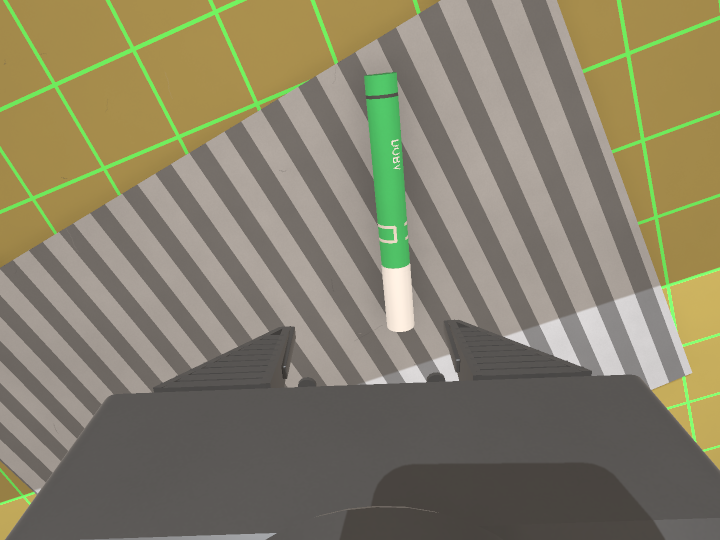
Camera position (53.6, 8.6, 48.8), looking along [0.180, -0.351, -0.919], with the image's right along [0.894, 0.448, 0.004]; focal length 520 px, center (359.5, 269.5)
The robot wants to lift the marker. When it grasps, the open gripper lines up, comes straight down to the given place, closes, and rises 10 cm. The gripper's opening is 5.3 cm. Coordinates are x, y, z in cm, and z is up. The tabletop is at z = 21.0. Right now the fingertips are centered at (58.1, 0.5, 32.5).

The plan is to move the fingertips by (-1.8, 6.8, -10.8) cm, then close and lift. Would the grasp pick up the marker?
Yes.

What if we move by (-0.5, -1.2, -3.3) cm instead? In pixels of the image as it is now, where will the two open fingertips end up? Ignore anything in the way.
(280, 310) and (405, 305)

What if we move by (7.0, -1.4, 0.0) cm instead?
(444, 427) and (579, 422)

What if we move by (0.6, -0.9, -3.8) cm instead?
(309, 308) and (431, 303)

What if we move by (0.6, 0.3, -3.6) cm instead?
(320, 289) and (446, 284)
